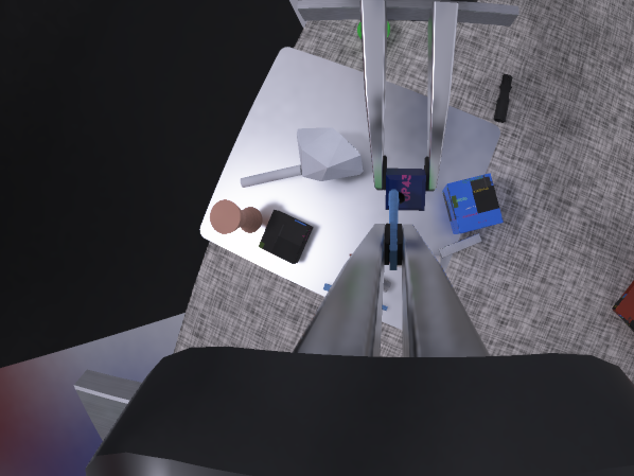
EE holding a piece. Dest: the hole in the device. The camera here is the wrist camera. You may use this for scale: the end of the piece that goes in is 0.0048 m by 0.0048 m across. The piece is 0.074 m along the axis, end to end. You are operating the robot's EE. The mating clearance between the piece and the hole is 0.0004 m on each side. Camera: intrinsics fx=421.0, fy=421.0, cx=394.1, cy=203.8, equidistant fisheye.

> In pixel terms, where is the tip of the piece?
[393, 193]

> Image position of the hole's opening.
[398, 198]

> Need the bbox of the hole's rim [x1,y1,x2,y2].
[393, 192, 404, 203]

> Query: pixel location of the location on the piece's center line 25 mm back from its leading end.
[393, 210]

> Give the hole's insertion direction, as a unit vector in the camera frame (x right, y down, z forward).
[0.01, -0.32, 0.95]

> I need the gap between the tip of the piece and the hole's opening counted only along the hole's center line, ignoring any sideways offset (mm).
0.2

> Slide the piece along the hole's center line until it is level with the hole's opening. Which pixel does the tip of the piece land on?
[393, 193]

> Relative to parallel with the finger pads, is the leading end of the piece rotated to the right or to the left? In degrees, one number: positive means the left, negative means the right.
0

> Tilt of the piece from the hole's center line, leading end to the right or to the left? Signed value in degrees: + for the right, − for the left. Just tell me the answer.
0

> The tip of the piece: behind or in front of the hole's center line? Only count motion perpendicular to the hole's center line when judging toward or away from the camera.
in front

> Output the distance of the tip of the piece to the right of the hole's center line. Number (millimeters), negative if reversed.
-2.5

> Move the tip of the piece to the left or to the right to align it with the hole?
right

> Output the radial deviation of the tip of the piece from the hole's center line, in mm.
3.3
